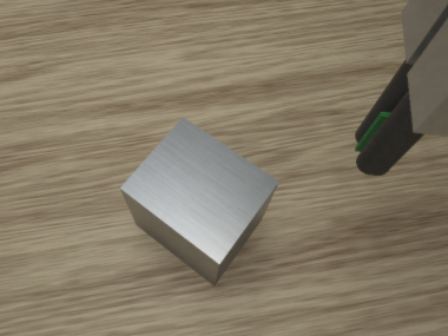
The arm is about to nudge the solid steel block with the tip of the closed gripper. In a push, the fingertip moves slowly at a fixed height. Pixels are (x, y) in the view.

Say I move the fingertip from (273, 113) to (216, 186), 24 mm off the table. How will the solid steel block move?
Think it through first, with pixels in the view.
In the view, it goes mostly down.
The center of mass is at (199, 205).
The push's line passes through the center of mass.
Pushing down, through the center of mass, slides it with almost no turn.
Answer: It slides along with almost no turn.
